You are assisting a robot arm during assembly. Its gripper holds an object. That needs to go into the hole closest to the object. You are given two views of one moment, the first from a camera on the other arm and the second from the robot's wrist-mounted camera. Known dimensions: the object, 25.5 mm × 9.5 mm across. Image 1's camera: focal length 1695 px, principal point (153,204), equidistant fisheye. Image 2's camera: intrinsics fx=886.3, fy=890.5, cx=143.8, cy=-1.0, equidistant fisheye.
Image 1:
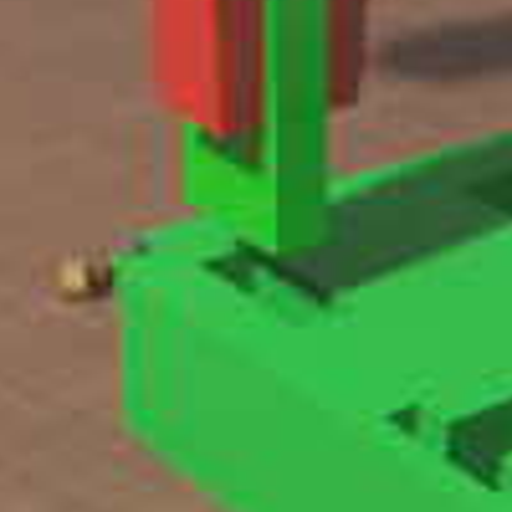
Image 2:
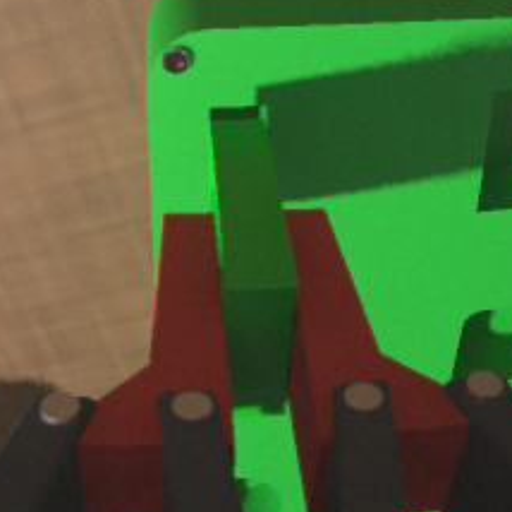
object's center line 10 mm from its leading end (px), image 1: (253,165)
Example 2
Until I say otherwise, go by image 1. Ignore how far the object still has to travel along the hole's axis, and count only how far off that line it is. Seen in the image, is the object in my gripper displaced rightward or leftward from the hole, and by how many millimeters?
Leftward, 3.3 mm
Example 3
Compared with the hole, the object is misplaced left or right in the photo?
Left
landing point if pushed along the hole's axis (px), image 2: (231,153)
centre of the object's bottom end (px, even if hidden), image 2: (234,180)
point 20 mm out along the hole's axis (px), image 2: (248,229)
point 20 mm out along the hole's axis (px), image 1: (275,168)
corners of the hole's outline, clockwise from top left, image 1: (197,263), (253,247), (354,307), (296,326)
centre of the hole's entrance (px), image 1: (274,284)
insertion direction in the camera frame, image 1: [0.02, 0.92, 0.40]
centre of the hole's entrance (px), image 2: (238,168)
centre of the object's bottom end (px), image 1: (253,224)
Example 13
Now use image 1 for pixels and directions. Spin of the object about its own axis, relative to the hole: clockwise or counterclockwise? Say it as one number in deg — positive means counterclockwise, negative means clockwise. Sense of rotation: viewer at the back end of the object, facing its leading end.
-1.0
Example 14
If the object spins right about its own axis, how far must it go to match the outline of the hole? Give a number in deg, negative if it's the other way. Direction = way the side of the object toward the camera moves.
1.0
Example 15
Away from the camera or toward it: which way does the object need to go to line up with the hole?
toward
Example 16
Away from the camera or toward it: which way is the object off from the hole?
away
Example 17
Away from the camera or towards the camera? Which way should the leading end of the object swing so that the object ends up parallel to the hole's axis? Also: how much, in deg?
0.2° away
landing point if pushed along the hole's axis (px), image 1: (253,279)
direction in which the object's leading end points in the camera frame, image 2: [0.02, -0.35, 0.94]
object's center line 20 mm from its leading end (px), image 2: (243,245)
